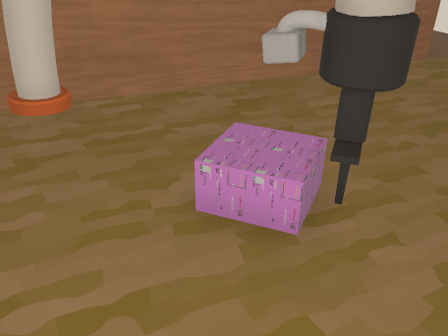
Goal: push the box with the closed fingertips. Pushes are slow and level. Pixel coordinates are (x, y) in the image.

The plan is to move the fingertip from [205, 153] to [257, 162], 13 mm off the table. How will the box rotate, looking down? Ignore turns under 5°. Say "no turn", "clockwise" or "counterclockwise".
clockwise
